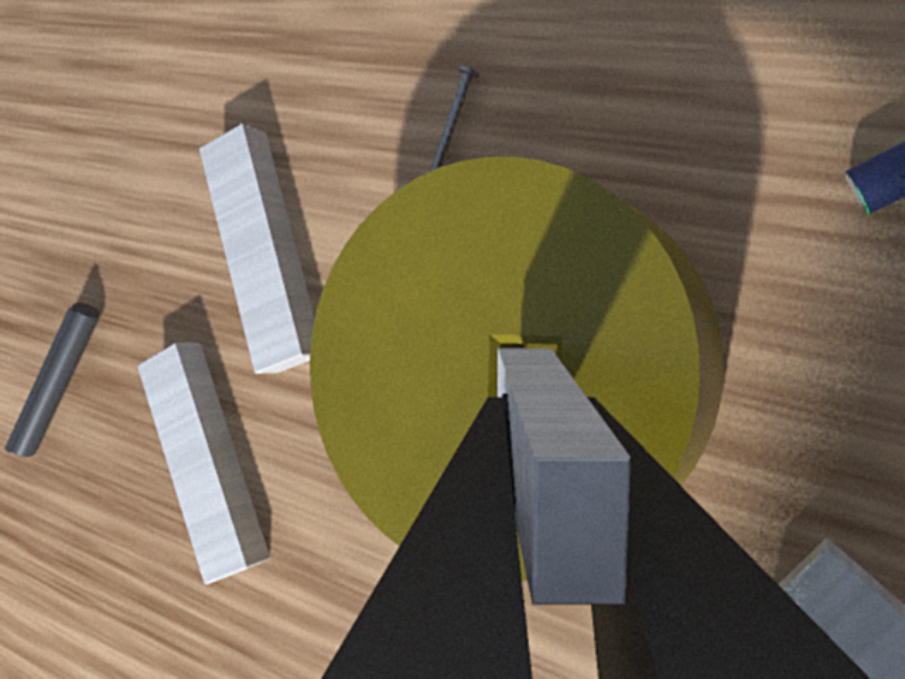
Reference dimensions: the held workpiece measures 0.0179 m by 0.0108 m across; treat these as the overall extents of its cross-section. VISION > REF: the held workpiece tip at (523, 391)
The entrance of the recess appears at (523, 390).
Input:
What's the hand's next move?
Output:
Swing the held workpiece's back end 13 degrees toward the top of the picture and 25 degrees away from the viewer, pivoting on its tip. Move the held workpiece 0.0022 m away from the viewer. Then guide it straight in.
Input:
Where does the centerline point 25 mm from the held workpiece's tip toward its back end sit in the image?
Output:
(536, 422)
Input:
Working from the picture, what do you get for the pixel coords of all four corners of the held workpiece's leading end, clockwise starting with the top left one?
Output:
(497, 348), (550, 348), (549, 433), (497, 433)
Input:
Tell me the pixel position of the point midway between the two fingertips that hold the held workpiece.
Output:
(538, 411)
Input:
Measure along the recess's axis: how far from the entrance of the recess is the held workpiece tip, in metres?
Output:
0.0057 m
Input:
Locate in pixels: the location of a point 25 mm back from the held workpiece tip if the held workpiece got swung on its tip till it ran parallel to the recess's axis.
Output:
(472, 398)
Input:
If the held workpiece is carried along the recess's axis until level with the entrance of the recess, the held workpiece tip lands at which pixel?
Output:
(533, 389)
